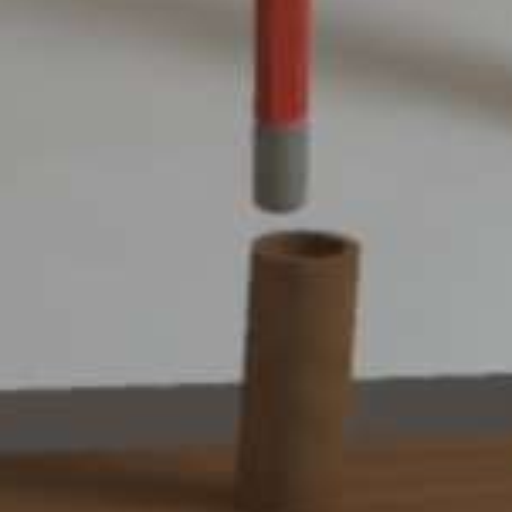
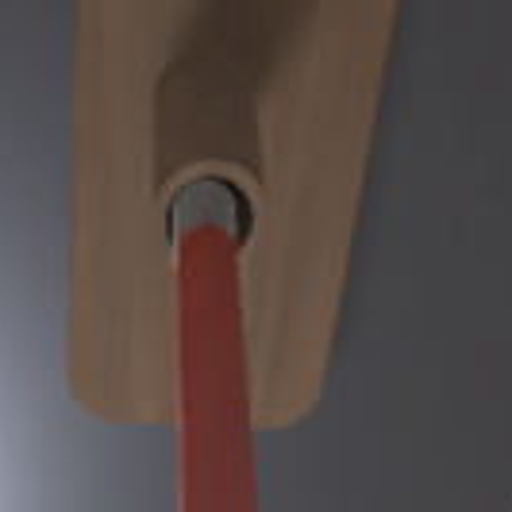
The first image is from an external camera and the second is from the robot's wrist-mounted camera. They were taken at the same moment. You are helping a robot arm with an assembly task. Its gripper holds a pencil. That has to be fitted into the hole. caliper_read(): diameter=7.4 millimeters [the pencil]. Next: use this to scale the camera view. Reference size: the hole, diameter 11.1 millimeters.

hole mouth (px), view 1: (306, 245)
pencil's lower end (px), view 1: (279, 207)
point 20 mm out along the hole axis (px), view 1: (315, 106)
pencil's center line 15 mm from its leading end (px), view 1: (280, 102)
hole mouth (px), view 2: (209, 222)
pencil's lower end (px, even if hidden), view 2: (203, 208)
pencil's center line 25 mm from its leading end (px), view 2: (207, 300)
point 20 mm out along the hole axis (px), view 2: (212, 300)
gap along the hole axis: 6.0 mm
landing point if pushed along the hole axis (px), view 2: (202, 187)
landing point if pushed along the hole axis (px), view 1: (276, 249)
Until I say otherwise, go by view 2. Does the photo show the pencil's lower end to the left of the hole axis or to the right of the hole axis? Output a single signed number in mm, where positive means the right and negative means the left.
-0.6
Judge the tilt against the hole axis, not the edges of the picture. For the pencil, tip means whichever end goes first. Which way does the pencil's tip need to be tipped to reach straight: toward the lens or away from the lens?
Toward the lens, by 3°.
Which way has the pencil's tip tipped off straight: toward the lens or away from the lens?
Away from the lens, by 3°.
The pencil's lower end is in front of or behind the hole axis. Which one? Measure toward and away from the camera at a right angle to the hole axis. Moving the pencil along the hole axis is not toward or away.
in front
